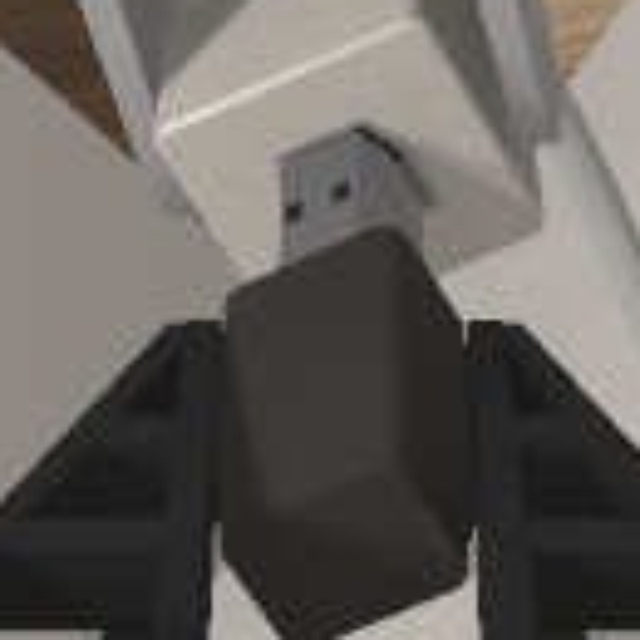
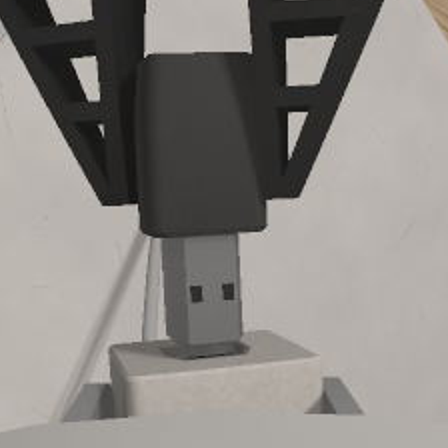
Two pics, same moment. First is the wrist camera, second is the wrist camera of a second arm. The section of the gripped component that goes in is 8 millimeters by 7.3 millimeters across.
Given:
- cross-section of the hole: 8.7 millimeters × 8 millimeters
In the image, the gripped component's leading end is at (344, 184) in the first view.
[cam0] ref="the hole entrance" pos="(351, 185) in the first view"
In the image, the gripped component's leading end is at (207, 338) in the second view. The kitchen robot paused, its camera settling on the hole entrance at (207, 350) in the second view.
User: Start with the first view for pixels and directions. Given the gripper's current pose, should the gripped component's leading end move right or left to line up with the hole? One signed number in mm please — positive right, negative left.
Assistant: 0.5
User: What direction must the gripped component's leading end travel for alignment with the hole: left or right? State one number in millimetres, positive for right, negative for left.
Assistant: 0.5
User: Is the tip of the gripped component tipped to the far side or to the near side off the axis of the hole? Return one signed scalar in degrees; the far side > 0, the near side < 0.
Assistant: 1
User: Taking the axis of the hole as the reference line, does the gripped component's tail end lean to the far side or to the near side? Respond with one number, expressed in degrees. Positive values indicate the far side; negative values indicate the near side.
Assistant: -1
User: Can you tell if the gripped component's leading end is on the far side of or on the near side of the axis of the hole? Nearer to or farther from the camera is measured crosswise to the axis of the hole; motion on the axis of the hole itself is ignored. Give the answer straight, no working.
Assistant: near side
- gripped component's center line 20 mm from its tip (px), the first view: (344, 406)
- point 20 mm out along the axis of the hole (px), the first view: (357, 409)
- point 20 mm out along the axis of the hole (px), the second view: (196, 175)
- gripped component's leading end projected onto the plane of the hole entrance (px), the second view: (208, 353)
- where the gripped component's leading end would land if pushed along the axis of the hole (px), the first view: (344, 168)
